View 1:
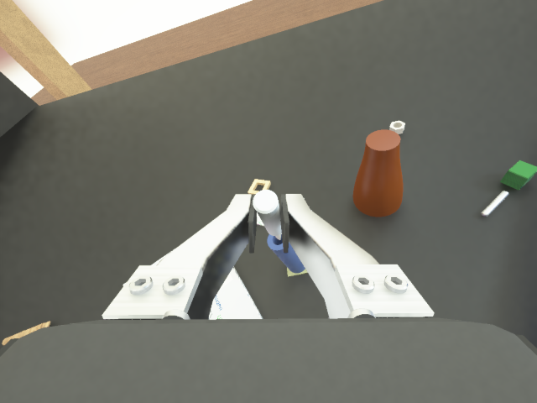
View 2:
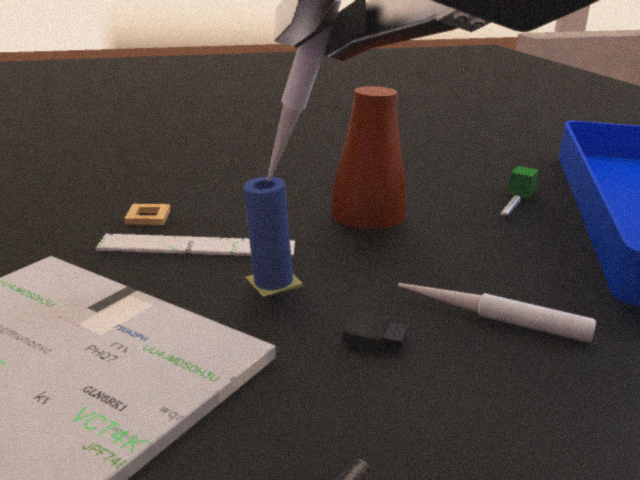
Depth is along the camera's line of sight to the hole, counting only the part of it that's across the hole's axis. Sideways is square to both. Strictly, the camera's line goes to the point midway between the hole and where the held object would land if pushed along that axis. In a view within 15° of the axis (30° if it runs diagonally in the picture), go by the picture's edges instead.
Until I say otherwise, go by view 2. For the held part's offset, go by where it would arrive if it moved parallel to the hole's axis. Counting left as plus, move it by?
2.4 mm
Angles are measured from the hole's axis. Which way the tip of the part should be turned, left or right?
It should be turned to the right.
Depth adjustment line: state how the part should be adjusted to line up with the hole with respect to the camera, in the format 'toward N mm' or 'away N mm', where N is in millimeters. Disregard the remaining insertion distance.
away 1.5 mm
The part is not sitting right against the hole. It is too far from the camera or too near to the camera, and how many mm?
Too near to the camera, by 1.5 mm.
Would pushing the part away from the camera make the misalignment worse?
No
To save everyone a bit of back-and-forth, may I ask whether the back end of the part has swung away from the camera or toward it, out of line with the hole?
Toward
